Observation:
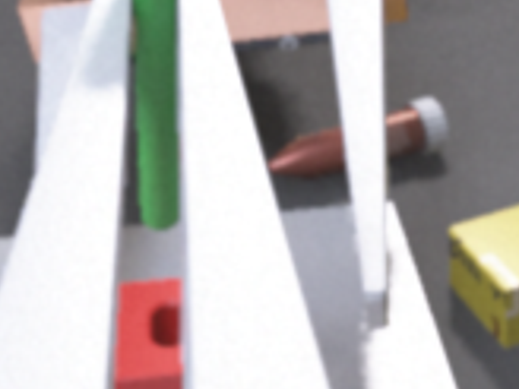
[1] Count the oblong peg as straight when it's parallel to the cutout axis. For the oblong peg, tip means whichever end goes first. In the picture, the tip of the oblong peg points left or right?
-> left
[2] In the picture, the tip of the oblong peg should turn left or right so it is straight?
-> right
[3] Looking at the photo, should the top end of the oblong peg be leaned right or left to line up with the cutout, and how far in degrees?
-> Left, 3°
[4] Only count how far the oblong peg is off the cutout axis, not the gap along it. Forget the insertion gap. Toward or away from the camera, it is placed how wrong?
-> Too far away from the camera
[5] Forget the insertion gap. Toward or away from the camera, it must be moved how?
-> Toward the camera
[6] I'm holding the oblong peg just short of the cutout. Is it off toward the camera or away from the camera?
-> It's off away from the camera.
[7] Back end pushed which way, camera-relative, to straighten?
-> Away from the camera.
